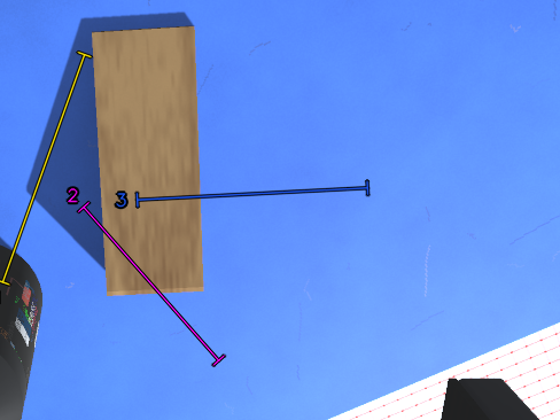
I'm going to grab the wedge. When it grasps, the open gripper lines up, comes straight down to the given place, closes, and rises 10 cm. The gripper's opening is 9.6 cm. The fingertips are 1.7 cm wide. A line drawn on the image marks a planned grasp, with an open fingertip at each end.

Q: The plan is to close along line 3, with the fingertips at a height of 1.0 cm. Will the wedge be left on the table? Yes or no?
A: Yes
